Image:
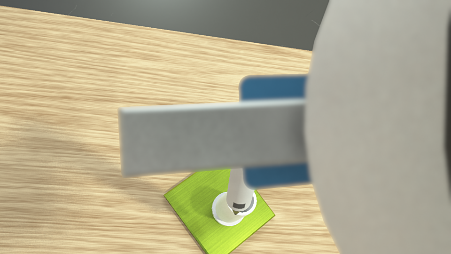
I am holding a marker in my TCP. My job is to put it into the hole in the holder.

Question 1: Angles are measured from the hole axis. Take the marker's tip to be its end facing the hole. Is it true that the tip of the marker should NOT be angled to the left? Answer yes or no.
no
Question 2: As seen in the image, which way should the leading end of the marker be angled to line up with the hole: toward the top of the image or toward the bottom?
top
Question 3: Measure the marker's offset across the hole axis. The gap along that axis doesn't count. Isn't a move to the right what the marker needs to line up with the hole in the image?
Yes
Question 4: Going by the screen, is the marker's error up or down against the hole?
The error is down on the screen.
